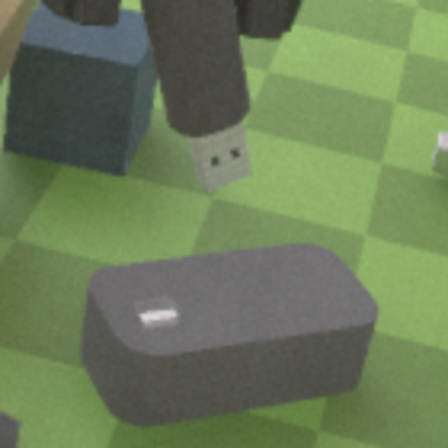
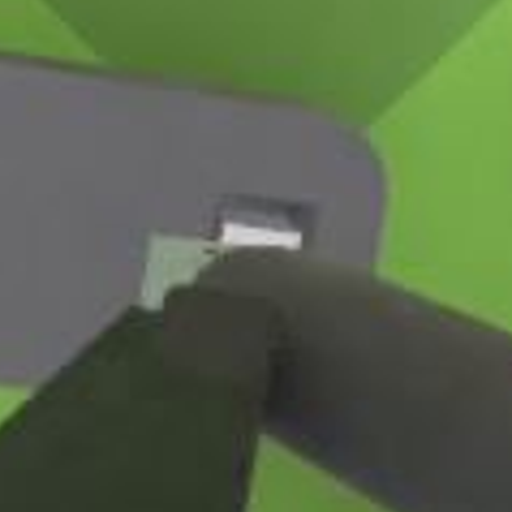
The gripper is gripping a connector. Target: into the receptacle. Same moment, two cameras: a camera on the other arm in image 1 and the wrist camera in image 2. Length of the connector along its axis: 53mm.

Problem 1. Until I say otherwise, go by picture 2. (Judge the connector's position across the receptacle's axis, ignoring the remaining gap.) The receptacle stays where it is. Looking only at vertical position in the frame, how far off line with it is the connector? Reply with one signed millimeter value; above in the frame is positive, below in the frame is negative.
+1.0 mm

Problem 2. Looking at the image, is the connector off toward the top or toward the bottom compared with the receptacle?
It's off toward the top of the image.

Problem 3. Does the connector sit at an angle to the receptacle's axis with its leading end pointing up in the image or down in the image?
up

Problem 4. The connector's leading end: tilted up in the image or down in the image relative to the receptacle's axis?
up

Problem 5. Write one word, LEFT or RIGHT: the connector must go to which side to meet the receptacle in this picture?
RIGHT

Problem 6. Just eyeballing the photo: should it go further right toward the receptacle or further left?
It should go further right.

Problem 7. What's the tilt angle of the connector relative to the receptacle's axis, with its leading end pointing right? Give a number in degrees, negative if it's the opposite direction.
-19

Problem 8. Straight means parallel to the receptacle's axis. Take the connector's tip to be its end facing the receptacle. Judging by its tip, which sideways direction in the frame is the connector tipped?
Left
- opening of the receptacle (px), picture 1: (159, 311)
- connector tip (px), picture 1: (221, 172)
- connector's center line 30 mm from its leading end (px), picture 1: (190, 20)
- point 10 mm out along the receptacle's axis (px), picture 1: (166, 264)
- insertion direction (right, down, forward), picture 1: [-0.12, 0.76, 0.63]
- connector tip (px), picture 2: (194, 290)
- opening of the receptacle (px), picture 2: (261, 243)
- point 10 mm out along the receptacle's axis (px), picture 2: (273, 262)
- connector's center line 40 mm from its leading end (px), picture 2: (483, 437)
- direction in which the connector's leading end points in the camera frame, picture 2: [-0.49, -0.15, 0.86]
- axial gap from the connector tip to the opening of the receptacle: 27.2 mm
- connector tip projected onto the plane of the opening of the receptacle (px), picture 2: (172, 234)
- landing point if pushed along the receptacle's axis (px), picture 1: (197, 305)
